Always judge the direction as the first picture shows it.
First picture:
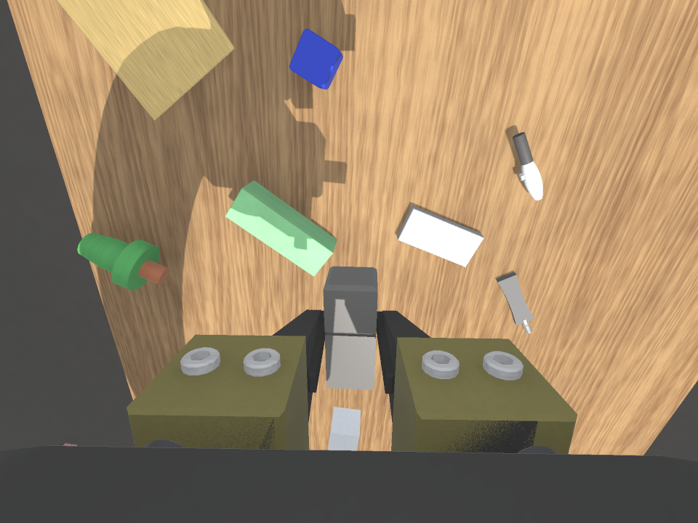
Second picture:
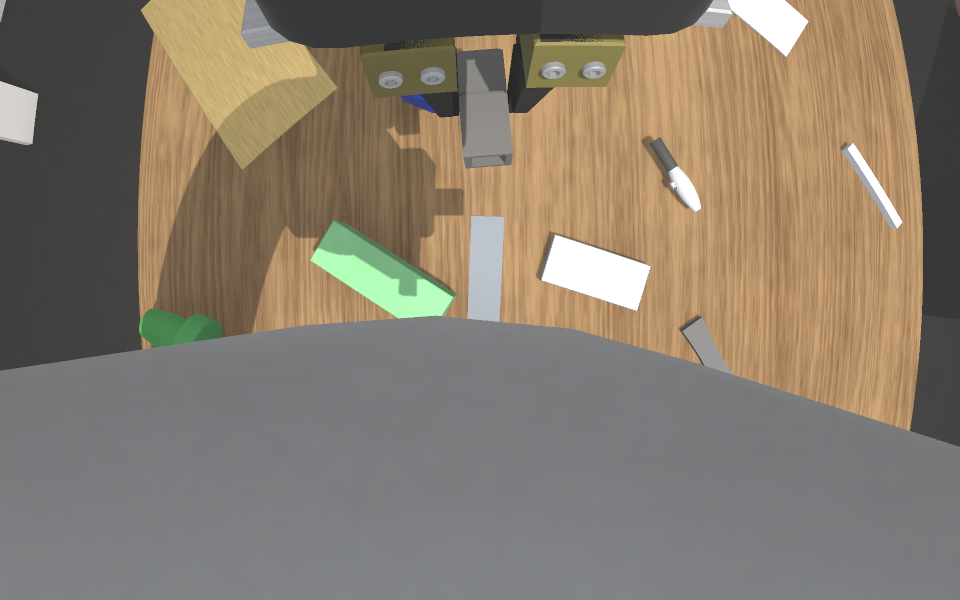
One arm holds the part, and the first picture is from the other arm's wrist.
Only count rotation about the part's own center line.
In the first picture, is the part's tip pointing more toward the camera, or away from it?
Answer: toward
